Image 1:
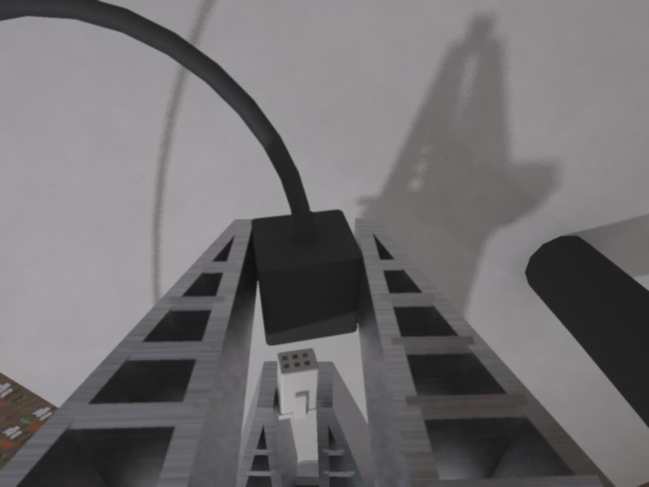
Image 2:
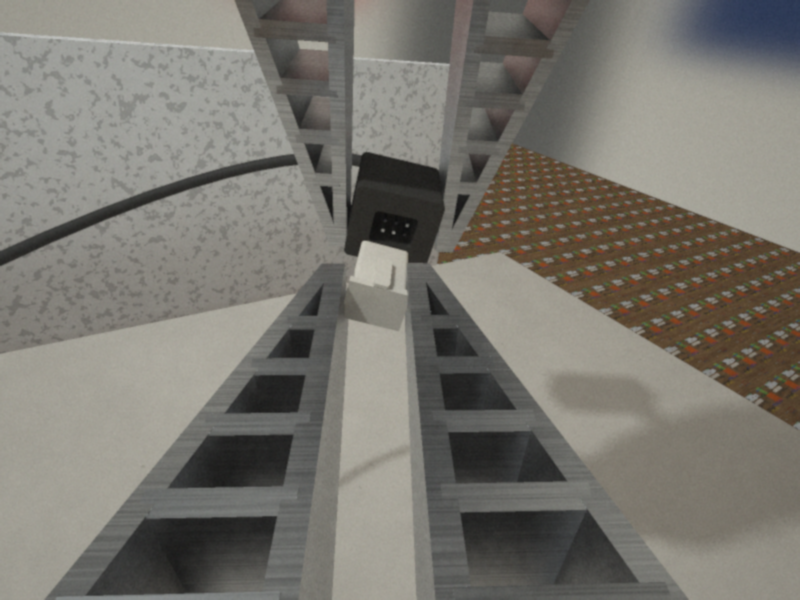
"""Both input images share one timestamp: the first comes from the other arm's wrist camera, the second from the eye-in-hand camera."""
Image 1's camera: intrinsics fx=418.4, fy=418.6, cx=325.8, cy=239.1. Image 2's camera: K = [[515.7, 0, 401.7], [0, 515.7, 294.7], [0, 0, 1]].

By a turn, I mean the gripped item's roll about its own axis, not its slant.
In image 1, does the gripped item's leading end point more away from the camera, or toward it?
Toward
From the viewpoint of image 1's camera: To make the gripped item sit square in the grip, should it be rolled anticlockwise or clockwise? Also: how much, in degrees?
Clockwise, 15 degrees
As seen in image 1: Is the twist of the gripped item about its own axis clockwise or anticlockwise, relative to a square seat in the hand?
Anticlockwise
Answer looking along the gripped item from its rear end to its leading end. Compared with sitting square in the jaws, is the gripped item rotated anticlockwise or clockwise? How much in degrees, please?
Clockwise, 15 degrees
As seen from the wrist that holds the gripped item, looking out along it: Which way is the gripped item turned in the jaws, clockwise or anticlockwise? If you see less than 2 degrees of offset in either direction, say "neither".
Clockwise
